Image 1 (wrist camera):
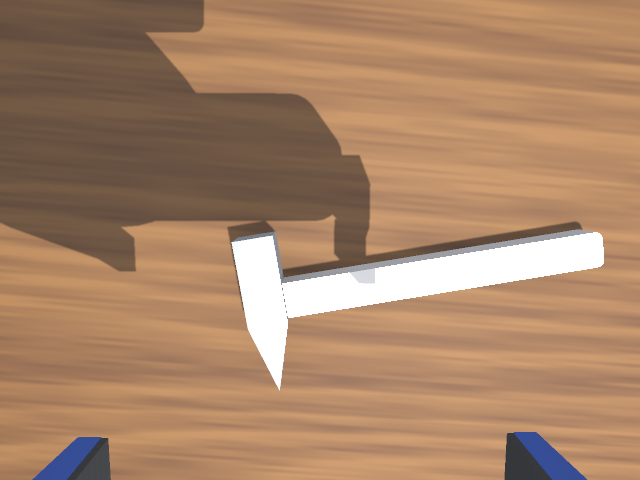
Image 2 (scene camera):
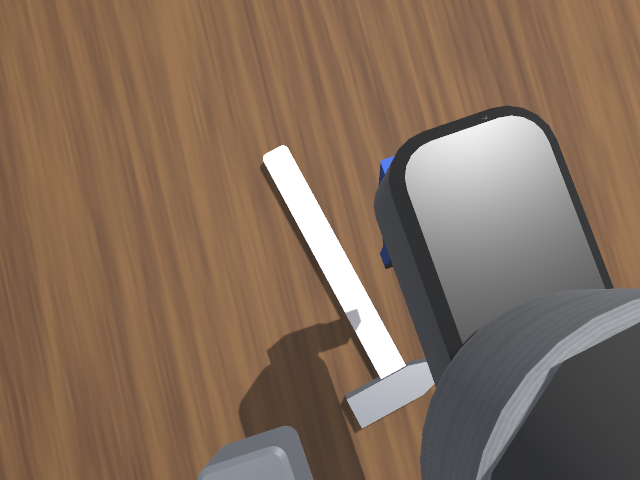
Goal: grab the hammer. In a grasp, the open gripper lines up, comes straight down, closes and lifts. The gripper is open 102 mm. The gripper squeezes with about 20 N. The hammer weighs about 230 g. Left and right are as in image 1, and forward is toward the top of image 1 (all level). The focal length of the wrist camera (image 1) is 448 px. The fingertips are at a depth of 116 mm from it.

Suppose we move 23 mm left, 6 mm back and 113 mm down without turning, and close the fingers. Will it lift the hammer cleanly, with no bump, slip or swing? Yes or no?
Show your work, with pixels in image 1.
Open fingertips: [163, 339] and [364, 338]
Their height above the table: 17 mm
Way in: clear.
The fingers overlap it by 3 mm from their tips.
Width at the pads: 19 mm
Once gripped, the pads press on it about 10° from head-on.
Weight: about 230 g
Center of mass: [286, 293], 23 mm horizontally from the middle of where it's gripped
The pads can hold that.
Answer: Yes
